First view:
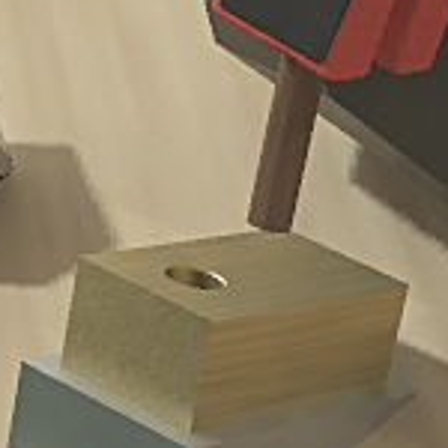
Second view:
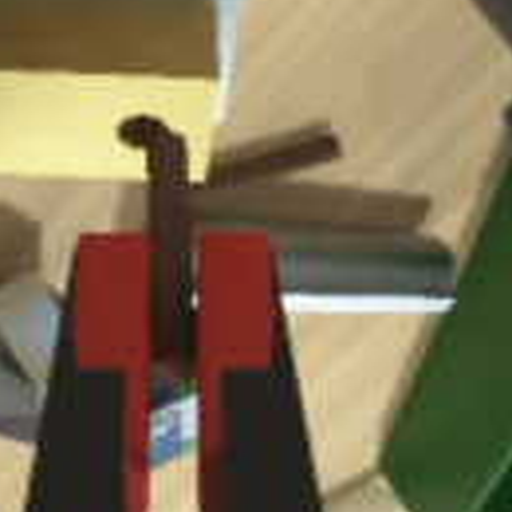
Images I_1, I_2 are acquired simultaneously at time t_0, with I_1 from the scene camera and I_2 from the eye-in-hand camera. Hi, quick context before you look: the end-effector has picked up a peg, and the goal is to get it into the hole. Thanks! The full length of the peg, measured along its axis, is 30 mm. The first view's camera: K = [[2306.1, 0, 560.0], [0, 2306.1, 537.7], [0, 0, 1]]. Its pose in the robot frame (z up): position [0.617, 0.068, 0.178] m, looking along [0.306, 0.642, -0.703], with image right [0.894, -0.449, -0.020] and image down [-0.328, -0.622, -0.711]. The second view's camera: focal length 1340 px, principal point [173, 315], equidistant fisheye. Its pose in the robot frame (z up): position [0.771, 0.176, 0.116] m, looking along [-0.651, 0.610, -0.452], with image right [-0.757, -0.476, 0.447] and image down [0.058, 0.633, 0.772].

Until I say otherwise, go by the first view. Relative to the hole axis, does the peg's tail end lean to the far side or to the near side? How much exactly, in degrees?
2 degrees to the near side
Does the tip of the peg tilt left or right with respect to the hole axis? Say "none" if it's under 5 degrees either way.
none
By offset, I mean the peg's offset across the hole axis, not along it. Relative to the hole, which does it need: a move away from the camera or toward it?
away
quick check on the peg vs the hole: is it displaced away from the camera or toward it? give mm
toward the camera, 8 mm
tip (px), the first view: [268, 224]
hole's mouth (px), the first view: [195, 278]
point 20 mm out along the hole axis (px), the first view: [230, 98]
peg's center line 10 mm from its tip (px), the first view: [288, 132]
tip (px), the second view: [166, 144]
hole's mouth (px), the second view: [142, 132]
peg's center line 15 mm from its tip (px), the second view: [170, 251]
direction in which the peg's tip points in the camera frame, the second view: [-0.03, -0.83, 0.56]
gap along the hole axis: 10 mm
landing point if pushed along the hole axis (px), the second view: [166, 79]
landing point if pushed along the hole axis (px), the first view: [250, 313]
